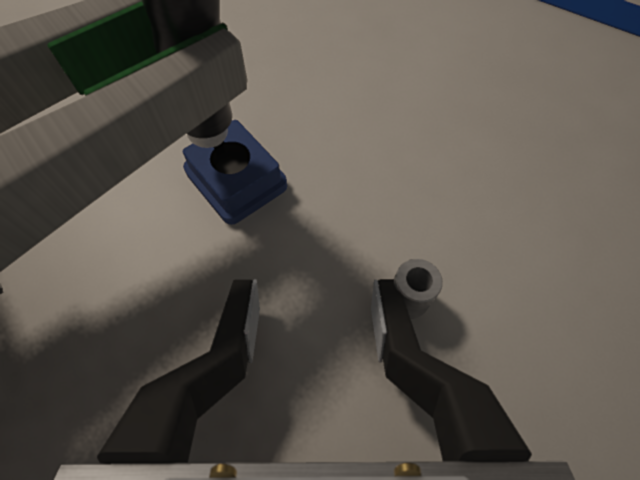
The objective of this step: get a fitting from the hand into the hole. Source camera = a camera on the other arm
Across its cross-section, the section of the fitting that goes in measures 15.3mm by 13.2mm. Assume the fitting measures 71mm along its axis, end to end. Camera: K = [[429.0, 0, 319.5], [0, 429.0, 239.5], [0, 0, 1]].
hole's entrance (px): [230, 157]
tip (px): [207, 131]
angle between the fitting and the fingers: 93 degrees

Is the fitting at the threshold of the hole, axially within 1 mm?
no
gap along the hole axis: 12.4 mm
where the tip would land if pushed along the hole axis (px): [215, 155]
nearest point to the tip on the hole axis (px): [223, 133]

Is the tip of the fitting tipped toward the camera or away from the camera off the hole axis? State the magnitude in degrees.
away, 5 degrees

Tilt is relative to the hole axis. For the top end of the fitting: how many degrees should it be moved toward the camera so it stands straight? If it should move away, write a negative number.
-5°

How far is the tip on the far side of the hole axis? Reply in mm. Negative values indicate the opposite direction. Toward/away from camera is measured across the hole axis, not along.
2.5

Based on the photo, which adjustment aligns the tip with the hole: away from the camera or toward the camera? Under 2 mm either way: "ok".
toward

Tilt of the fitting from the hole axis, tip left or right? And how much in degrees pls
left, 5 degrees

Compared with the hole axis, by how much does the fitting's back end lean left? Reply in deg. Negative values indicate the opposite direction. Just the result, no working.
-5
